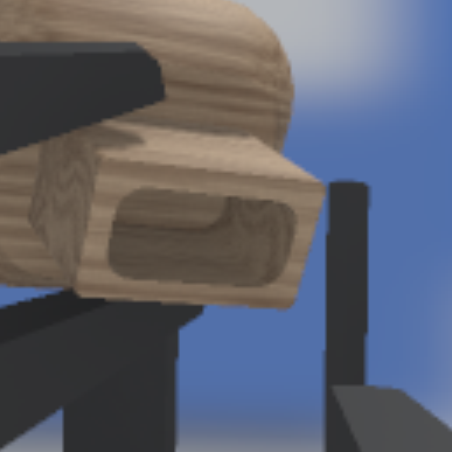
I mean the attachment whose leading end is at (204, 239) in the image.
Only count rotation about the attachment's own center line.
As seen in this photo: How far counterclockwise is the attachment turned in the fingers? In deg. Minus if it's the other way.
-24.7
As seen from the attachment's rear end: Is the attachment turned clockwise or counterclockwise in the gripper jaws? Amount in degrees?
counterclockwise, 24.7°
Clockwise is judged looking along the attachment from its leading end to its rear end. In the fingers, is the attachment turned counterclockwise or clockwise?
clockwise
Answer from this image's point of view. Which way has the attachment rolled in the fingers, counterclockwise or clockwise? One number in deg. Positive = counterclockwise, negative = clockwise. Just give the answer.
-24.7
